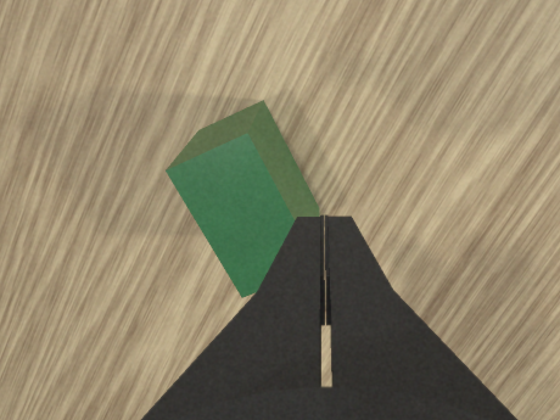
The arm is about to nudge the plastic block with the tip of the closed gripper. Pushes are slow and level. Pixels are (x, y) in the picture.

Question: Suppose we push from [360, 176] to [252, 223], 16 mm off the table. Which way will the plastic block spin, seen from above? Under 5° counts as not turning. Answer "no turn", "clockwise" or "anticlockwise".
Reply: clockwise
